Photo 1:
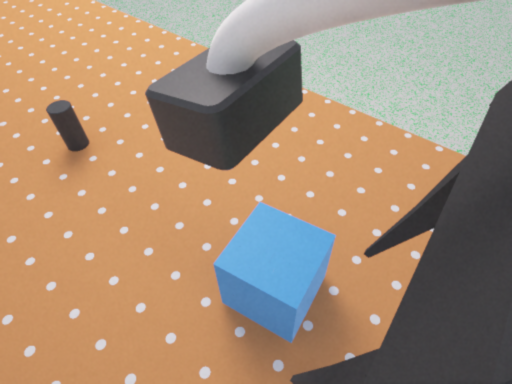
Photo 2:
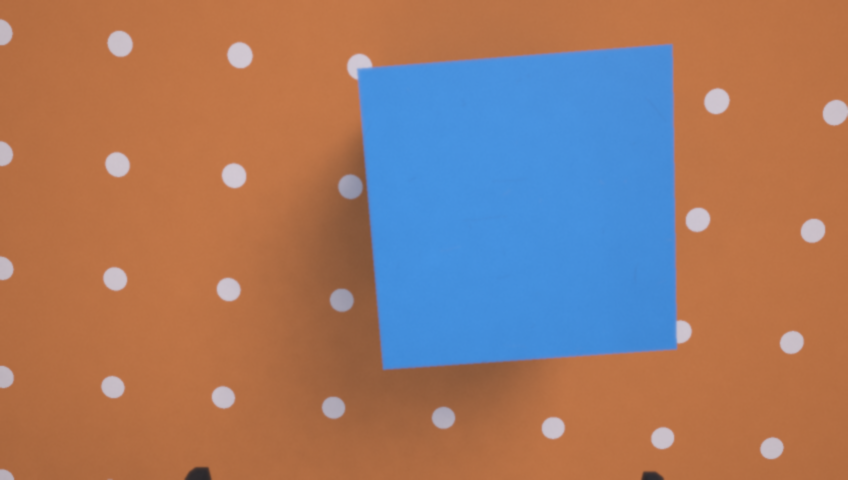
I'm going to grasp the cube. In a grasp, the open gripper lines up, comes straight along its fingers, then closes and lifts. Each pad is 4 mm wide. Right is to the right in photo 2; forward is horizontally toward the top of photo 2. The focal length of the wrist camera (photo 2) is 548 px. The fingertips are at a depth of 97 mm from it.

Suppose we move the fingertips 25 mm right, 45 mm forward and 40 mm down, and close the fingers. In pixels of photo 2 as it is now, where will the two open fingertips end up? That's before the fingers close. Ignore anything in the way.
(373, 202) and (694, 205)

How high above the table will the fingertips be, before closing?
21 mm

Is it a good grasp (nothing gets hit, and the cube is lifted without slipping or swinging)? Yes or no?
Yes

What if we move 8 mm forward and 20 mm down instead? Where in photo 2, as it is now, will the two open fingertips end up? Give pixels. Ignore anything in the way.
(245, 387) and (606, 390)

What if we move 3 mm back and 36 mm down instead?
(269, 402) and (583, 405)

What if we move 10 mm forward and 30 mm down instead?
(259, 358) and (593, 361)
